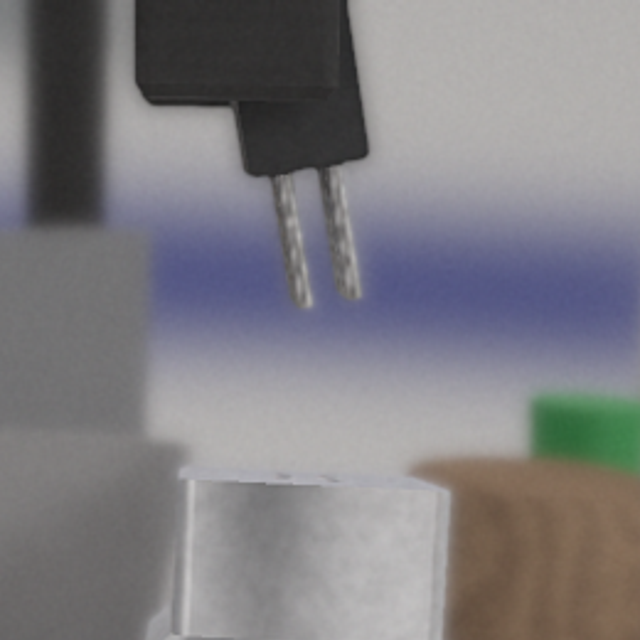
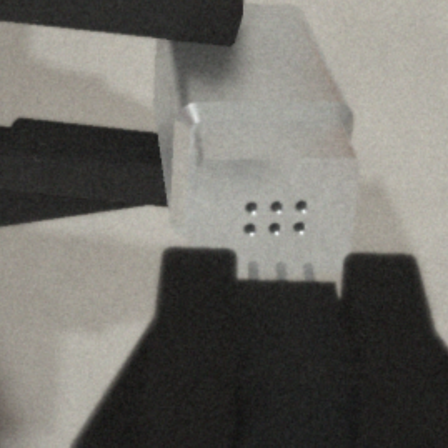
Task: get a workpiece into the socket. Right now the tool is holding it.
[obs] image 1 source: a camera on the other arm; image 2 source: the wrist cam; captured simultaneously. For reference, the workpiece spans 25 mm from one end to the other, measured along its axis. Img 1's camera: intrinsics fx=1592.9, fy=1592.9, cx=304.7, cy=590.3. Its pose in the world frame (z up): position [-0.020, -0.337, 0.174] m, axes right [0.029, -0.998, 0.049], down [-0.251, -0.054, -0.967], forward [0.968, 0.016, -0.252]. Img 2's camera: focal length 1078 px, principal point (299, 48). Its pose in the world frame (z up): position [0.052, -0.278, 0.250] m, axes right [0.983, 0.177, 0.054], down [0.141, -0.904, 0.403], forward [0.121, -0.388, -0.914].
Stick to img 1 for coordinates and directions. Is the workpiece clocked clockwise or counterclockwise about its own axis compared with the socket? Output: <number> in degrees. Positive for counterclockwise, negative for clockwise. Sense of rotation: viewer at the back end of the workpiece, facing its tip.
0

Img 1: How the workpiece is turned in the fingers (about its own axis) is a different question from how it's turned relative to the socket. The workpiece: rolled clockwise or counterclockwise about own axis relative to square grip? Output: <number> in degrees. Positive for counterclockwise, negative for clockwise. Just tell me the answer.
0

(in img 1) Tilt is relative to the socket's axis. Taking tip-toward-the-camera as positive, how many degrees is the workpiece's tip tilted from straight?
-9 degrees

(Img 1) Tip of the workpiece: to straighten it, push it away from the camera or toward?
Toward

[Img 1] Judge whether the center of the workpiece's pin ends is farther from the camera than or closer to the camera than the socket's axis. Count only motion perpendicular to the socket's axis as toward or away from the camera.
Closer

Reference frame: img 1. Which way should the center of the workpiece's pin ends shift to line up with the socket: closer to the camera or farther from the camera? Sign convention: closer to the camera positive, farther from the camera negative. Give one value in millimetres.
-1.1

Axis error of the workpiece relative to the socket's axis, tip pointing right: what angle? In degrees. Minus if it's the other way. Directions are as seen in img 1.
12

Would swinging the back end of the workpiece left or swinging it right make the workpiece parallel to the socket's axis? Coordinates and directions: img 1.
Right
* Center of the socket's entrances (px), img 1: (305, 476)
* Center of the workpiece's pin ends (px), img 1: (325, 299)
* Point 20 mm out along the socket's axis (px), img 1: (323, 97)
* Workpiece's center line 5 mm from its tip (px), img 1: (309, 203)
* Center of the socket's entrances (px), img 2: (275, 218)
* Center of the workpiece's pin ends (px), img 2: (280, 279)
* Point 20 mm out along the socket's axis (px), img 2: (315, 350)
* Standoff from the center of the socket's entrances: 9.4 mm
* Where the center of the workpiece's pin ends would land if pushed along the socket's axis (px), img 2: (264, 222)
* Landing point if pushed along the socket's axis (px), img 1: (316, 478)
